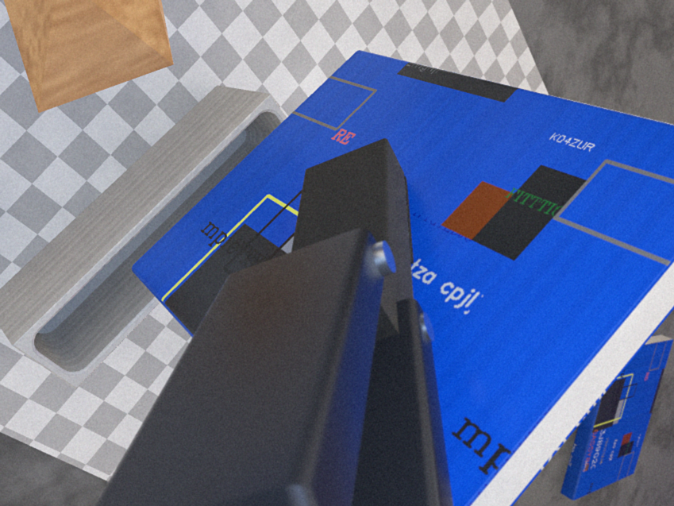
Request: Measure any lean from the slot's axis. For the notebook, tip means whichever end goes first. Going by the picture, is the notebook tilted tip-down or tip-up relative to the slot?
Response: tip-up

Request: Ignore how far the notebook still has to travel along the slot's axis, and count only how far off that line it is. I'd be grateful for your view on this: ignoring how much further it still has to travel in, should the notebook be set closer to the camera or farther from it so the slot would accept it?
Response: closer

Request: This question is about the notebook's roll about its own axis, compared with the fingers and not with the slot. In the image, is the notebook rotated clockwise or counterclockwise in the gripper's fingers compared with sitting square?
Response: counterclockwise

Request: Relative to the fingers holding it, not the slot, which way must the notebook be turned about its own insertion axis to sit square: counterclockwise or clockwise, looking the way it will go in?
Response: Clockwise

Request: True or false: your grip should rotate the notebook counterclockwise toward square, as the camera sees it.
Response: False

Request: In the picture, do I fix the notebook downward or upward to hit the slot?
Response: Fix it downward in the picture.
